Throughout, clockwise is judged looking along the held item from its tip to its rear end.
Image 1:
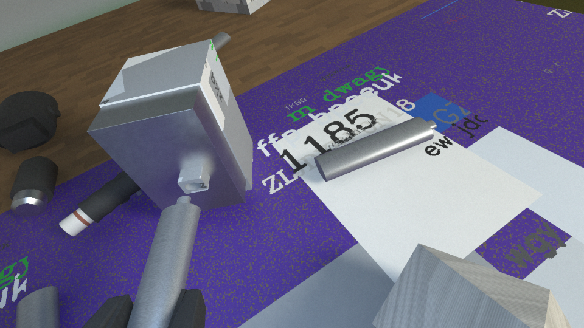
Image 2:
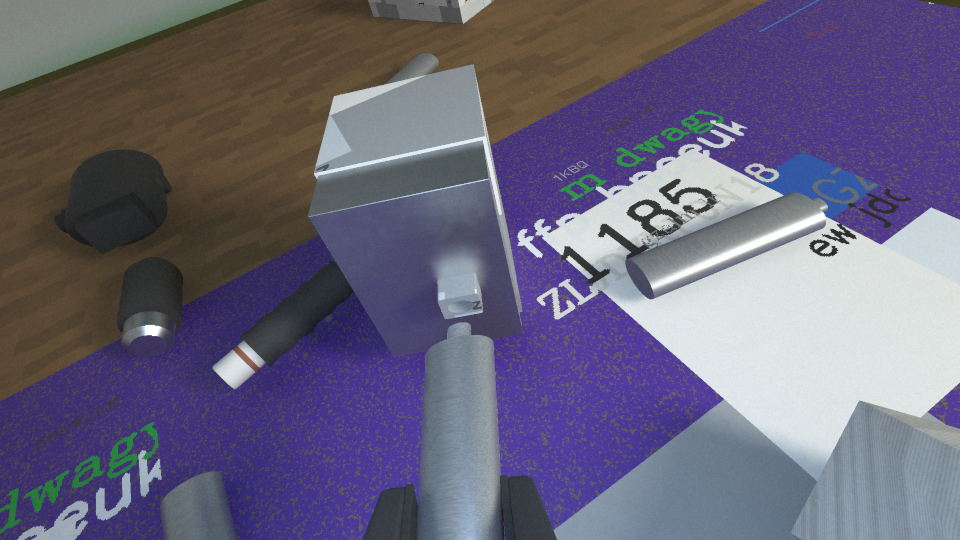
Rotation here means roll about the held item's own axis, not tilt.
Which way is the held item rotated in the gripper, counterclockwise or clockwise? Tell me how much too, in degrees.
Clockwise, 27°

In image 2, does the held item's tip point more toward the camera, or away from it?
Away

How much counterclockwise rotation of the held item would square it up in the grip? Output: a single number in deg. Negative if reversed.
27
